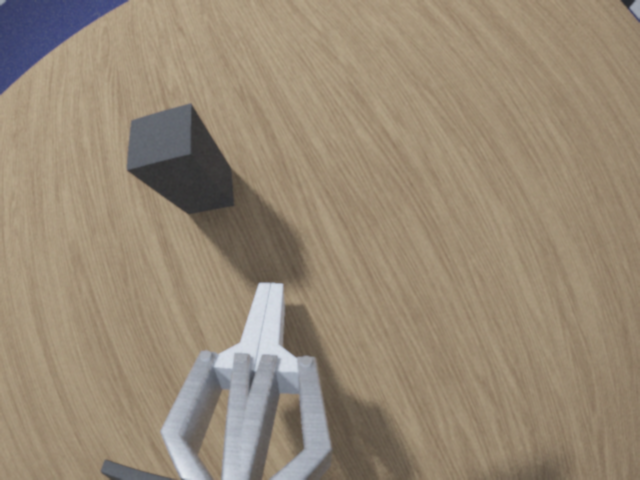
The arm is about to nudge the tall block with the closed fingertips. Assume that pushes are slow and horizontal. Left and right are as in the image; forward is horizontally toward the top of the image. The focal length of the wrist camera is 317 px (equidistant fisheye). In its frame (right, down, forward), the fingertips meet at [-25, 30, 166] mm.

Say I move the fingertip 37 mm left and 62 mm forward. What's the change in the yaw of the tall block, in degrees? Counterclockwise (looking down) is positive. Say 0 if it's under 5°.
18
